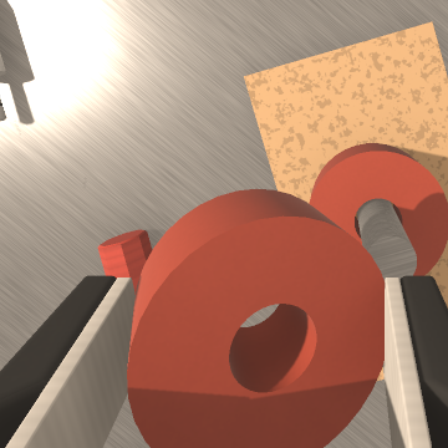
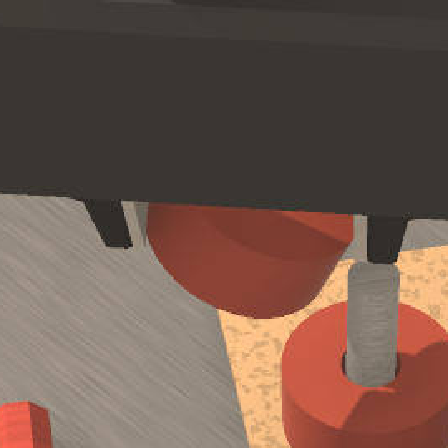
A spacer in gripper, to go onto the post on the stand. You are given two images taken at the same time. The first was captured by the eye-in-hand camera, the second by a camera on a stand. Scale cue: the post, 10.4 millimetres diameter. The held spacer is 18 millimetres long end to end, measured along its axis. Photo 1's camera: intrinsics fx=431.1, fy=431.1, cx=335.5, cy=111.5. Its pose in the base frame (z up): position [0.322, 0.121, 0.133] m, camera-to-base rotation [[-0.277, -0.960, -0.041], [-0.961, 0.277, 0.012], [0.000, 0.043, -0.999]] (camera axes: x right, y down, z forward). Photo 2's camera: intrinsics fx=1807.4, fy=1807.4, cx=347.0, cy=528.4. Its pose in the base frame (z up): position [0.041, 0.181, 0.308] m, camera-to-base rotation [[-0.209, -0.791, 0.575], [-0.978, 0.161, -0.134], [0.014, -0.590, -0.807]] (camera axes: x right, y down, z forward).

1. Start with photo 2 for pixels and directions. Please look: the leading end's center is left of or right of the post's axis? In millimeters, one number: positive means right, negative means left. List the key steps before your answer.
Leading end at [237, 240], post at [374, 275]
Gap along the axis ≈ 9.3 mm
Pushed straight on, it lands at [238, 274]
Its miss has a component of 135.2 px left
Scale that way ≈ 5.03 px/mm
Offset = 135.2 / 5.03 = 26.9 mm
Answer: -26.9
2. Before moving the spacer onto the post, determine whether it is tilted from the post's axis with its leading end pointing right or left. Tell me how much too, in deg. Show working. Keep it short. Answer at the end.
Leading end at [237, 240]
10 mm back along its center line: [255, 207]
If it were straight, that would be at [235, 202]
The difference has a component of 20.1 px right
At about 5.27 px/mm, that's 20.1 / 5.27 = 3.8 mm
Its rear end leans asin(3.8 / 10) = 22° that way, so its leading end points left
Answer: Left, 22°
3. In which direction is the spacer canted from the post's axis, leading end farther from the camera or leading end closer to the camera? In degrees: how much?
Farther, 3°
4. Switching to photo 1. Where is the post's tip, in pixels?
[391, 261]
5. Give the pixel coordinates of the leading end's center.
[249, 292]
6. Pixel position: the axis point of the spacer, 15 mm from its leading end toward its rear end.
[269, 337]
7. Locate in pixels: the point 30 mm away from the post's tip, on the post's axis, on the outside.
[420, 349]
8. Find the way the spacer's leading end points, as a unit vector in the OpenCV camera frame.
[-0.38, -0.05, 0.92]
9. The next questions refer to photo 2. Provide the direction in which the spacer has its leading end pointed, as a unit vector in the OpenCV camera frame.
[-0.39, 0.51, 0.77]
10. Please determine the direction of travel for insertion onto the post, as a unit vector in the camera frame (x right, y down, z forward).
[-0.01, 0.59, 0.81]
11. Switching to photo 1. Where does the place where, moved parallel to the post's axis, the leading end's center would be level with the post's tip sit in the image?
[258, 271]
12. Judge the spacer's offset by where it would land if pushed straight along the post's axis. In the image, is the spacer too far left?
Yes
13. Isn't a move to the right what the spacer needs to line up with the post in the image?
Yes
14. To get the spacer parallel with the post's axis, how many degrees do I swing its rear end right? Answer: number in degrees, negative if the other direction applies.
-23
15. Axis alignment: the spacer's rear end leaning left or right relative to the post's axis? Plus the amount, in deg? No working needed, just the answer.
Right, 23°
